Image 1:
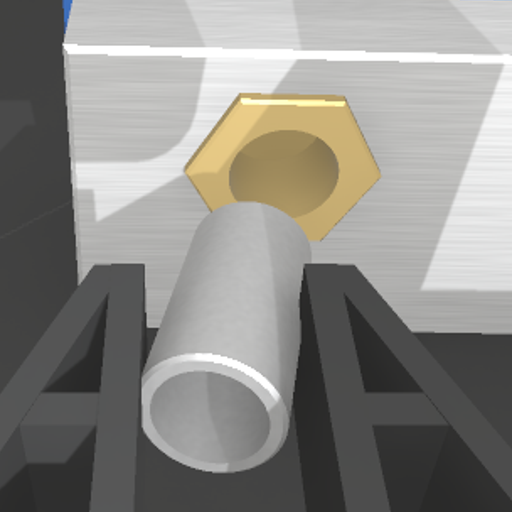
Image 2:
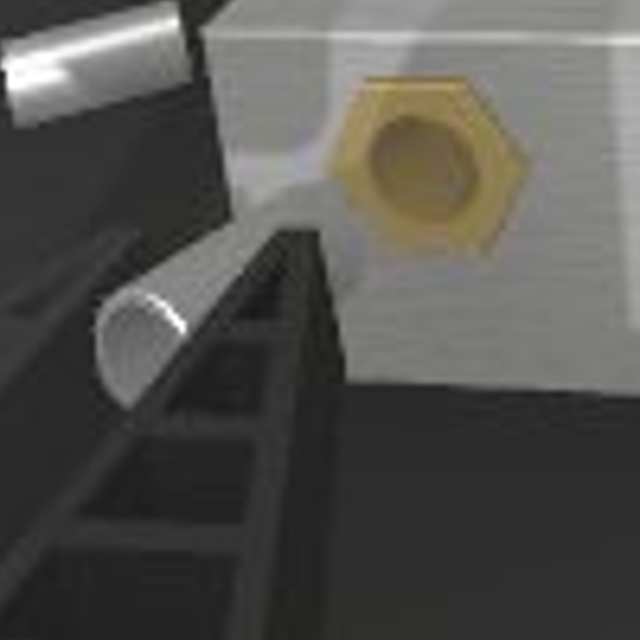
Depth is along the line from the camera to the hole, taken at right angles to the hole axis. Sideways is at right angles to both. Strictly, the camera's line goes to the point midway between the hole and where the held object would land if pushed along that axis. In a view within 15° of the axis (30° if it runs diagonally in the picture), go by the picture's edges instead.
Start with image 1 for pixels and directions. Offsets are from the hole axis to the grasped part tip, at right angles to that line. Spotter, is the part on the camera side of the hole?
Yes

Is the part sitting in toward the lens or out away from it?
in

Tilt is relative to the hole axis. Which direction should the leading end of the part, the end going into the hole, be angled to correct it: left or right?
left

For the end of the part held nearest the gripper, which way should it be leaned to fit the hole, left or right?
right

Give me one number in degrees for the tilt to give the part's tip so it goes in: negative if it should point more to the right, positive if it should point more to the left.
+10°

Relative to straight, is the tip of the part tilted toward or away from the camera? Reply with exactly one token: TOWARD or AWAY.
AWAY

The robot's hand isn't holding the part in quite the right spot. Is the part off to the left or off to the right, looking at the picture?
It's off to the left.

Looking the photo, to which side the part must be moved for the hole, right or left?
Right
